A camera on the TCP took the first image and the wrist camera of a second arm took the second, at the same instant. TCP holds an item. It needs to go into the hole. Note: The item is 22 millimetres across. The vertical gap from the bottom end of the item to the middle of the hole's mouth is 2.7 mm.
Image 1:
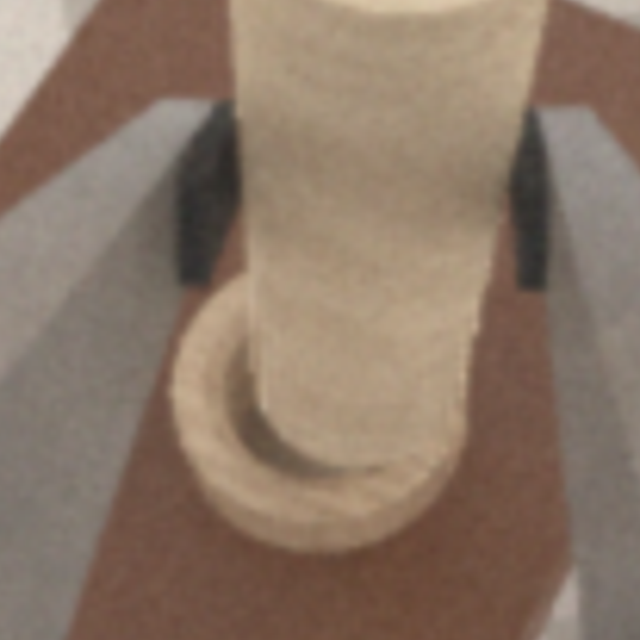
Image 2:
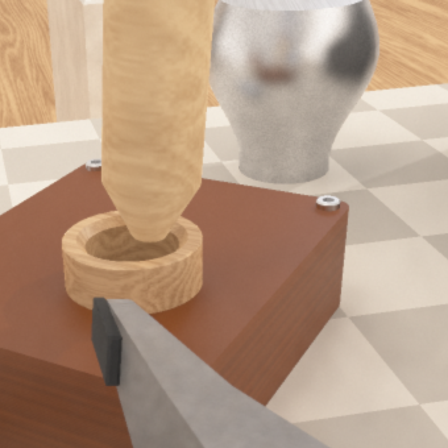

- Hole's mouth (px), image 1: (320, 379)
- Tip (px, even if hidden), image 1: (356, 410)
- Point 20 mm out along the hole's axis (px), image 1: (309, 309)
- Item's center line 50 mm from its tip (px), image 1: (372, 215)
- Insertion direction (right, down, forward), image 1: [-0.11, 0.46, 0.88]
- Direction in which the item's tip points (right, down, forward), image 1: [-0.18, 0.45, 0.87]
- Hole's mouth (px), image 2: (131, 236)
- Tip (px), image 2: (148, 234)
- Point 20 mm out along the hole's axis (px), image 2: (128, 154)
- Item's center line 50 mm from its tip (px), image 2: (158, 4)
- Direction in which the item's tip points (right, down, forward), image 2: [-0.02, 0.85, 0.53]
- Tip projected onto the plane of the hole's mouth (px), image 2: (149, 245)
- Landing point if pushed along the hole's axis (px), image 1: (357, 419)
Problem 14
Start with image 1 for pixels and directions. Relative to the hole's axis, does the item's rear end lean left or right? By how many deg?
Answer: Right, 4°
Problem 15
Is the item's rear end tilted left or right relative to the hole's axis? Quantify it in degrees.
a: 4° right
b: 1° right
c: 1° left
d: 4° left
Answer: a
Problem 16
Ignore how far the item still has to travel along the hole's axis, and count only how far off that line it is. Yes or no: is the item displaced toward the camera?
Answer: Yes
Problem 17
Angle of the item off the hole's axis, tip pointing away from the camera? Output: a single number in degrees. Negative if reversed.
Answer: 1
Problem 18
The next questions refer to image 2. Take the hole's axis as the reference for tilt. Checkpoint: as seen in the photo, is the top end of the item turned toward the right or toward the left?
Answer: right
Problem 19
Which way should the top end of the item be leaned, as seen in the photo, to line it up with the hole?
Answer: Left
